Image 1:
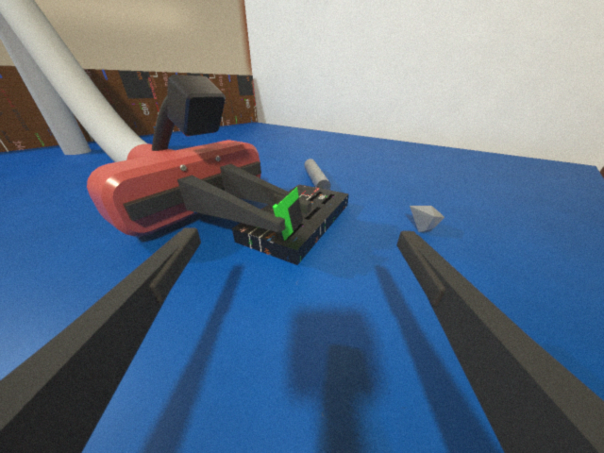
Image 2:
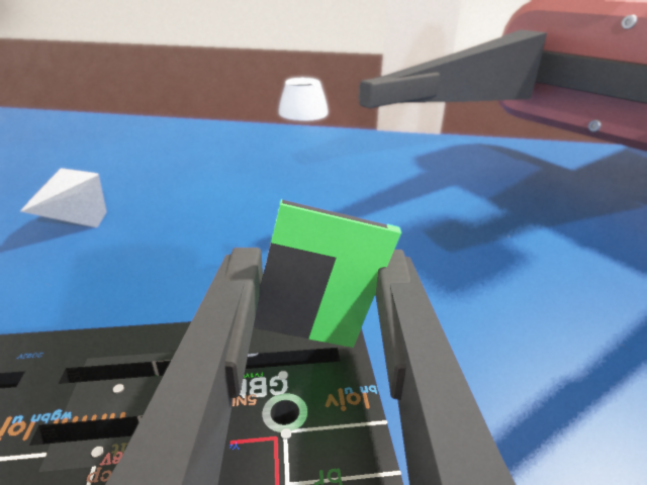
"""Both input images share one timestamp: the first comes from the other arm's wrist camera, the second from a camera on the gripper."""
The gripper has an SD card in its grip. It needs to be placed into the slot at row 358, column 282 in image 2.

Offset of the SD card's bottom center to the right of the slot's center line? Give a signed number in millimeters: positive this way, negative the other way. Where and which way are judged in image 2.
4.8

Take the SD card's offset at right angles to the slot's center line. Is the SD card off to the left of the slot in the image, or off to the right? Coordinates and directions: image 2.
It's off to the right.

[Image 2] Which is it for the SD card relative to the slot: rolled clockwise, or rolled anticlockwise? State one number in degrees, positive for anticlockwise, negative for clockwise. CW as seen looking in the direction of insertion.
-6.8

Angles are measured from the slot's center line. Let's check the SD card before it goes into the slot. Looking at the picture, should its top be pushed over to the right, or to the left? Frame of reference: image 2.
Left

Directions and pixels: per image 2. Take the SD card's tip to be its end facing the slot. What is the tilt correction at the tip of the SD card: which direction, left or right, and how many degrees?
Right, 14.2°

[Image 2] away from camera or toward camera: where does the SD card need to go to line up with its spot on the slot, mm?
toward camera, 2.6 mm
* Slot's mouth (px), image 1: x=293, y=231
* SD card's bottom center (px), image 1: x=293, y=230
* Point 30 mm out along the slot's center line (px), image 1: x=292, y=196
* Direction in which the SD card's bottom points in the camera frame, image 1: [0.13, 0.71, 0.69]
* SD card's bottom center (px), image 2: x=302, y=335
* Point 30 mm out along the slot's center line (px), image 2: x=276, y=249
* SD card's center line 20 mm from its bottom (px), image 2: x=325, y=265
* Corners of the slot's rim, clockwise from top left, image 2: x=224, y=355, x=337, y=347, x=340, y=361, x=223, y=370
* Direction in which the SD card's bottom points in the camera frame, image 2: [-0.26, 0.82, 0.50]
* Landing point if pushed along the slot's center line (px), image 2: x=302, y=349
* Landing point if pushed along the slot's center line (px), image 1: x=293, y=235
